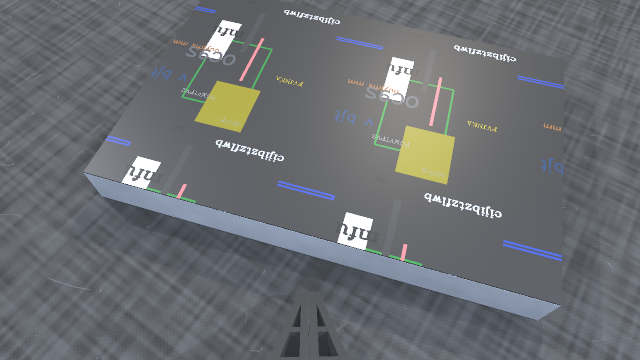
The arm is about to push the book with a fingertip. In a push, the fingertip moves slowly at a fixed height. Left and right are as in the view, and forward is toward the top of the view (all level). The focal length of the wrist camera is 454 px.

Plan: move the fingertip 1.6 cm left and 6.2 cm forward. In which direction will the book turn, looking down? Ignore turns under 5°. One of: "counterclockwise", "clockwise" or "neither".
clockwise
